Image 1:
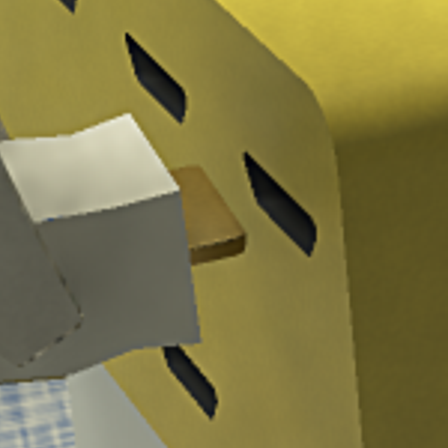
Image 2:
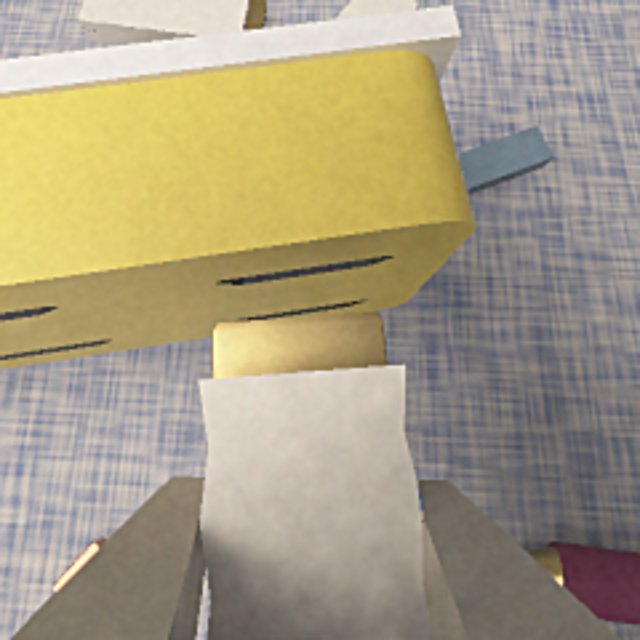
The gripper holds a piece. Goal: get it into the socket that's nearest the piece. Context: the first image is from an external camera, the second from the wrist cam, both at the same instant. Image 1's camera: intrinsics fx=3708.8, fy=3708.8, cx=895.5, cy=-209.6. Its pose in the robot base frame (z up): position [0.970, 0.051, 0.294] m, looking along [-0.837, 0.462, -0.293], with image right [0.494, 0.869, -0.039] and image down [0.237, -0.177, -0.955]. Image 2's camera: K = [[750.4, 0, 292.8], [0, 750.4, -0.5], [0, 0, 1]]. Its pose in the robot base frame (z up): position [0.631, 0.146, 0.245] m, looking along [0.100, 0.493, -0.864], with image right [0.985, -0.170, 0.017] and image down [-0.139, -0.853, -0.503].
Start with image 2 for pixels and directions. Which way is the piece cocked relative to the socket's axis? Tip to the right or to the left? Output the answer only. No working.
right
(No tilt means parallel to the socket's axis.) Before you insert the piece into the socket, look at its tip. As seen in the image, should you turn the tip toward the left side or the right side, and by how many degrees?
The left side, 4 degrees
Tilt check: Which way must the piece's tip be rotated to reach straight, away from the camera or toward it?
The tip must be rotated 2° away from the camera.
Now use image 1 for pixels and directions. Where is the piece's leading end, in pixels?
(224, 212)
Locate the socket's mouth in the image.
(280, 207)
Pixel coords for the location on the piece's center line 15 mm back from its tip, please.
(76, 246)
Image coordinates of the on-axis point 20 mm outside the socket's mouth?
(86, 252)
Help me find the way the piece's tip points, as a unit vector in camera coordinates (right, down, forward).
[0.91, -0.18, 0.36]
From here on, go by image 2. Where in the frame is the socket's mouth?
(306, 271)
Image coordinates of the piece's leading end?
(296, 318)
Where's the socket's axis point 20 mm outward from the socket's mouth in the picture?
(333, 457)
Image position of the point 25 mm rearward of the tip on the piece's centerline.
(313, 574)
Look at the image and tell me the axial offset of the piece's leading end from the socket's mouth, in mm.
5 mm
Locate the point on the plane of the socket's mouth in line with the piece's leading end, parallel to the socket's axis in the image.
(290, 274)
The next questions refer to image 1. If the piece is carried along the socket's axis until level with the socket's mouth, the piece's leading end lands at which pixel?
(274, 200)
